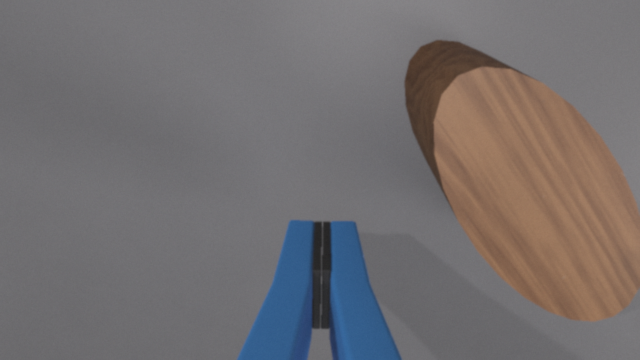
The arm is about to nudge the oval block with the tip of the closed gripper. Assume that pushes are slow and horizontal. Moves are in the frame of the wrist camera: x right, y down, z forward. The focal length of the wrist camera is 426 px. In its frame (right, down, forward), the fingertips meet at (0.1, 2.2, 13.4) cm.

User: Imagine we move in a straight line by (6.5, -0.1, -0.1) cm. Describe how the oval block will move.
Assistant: It slides, and turns counterclockwise by about 30° (seen from above).

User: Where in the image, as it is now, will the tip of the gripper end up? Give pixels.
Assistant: (531, 246)

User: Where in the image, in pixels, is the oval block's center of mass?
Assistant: (514, 177)

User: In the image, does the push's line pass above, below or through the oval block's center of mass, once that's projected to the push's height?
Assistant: Below it

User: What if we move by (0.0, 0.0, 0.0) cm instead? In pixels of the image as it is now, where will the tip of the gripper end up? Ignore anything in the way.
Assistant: (323, 248)
